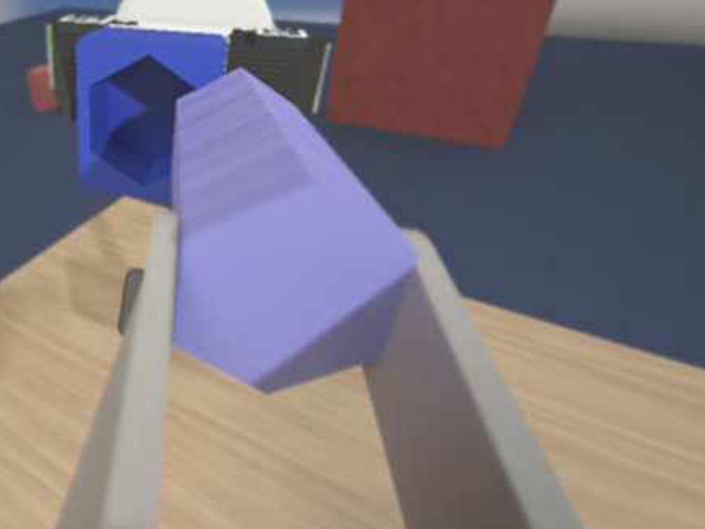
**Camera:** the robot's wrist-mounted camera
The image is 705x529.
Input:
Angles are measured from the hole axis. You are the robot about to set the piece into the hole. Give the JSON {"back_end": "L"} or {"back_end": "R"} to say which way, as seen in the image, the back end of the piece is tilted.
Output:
{"back_end": "R"}

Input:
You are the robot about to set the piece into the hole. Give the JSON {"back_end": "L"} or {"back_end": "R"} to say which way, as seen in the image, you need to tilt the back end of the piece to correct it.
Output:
{"back_end": "L"}

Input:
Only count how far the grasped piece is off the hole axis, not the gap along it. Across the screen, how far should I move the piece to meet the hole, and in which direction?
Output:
19.5 mm to the left

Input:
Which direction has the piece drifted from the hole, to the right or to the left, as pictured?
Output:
It has drifted to the right.

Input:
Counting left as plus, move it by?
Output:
19.5 mm
